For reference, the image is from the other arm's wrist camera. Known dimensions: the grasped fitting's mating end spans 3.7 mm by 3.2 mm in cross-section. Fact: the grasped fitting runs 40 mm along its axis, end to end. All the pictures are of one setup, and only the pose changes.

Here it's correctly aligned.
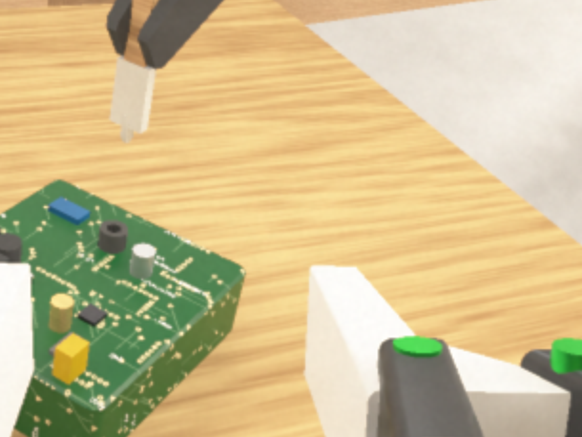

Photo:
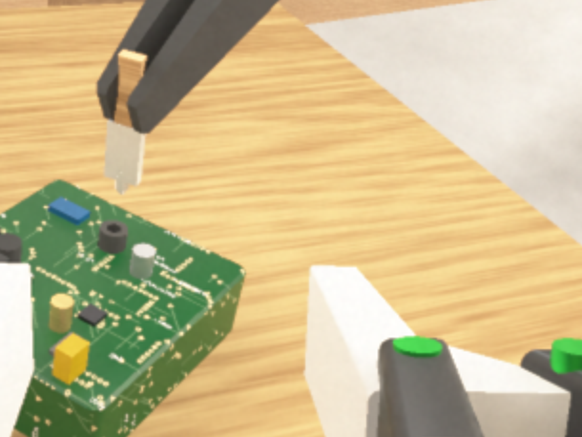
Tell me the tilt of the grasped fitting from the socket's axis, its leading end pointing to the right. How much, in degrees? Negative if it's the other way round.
2.6

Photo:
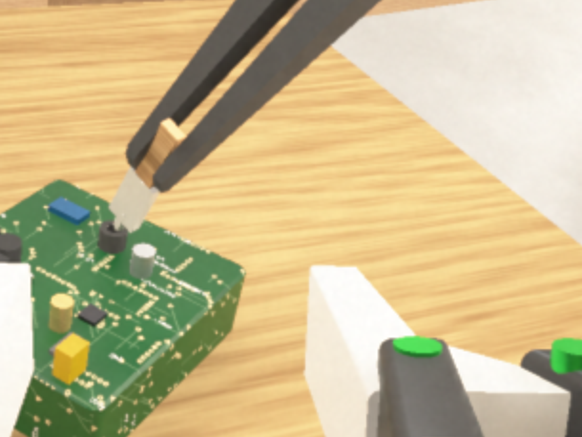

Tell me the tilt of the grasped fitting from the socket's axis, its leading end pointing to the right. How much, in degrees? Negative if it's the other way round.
-13.8

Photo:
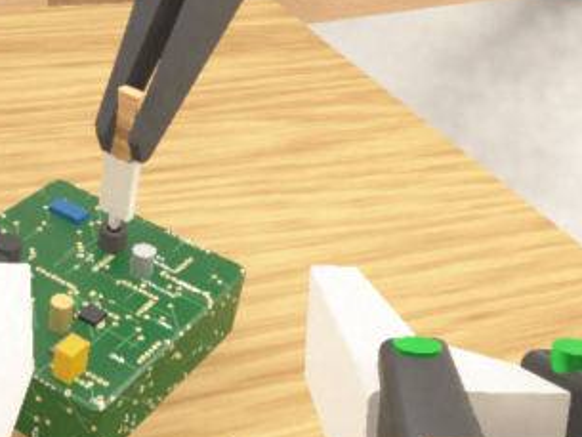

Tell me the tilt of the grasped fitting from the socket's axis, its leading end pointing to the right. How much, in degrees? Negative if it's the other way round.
0.3

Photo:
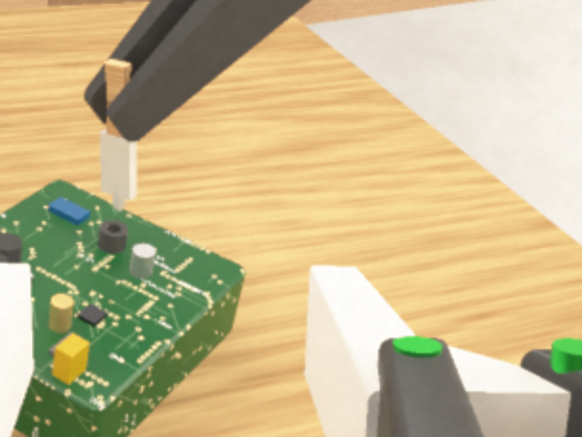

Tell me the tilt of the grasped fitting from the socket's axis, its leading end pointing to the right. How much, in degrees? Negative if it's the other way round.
7.5

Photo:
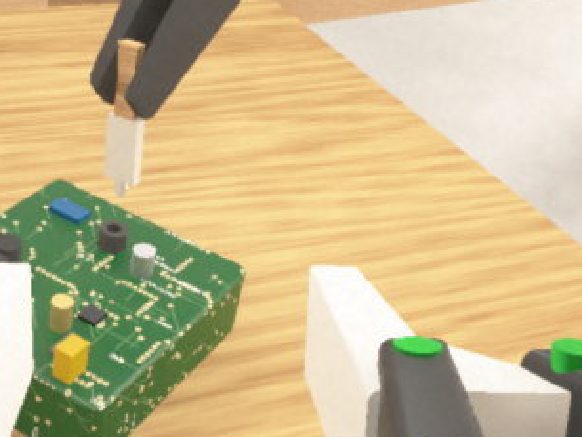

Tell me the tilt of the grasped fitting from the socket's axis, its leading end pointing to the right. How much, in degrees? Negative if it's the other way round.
3.4

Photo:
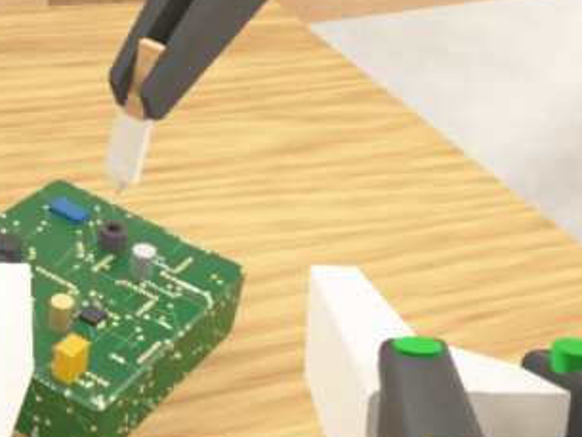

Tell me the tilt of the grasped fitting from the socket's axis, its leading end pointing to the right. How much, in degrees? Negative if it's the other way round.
-5.4

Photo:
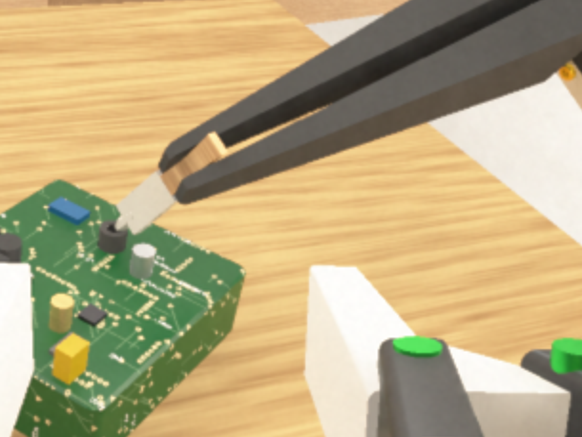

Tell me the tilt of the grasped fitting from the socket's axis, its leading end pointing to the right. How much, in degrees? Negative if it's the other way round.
-31.2
